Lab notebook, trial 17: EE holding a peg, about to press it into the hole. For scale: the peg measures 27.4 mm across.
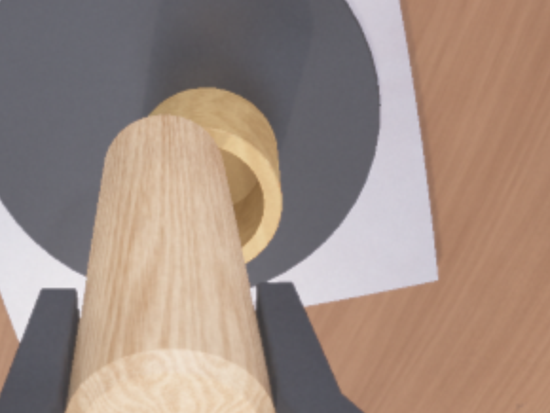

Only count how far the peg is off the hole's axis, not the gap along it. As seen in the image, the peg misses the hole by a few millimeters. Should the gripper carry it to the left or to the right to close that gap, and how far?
To the right, 10 mm
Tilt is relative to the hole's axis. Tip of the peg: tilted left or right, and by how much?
Left by 6°
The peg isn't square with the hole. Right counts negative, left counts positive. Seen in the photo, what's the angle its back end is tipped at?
-6°
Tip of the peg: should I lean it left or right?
Right.
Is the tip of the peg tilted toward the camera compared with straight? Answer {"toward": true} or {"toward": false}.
{"toward": false}
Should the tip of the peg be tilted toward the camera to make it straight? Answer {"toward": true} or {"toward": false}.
{"toward": true}
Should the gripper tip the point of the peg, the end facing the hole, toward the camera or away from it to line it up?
Toward the camera
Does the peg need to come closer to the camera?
No.
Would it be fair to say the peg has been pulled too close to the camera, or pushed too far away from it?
pulled
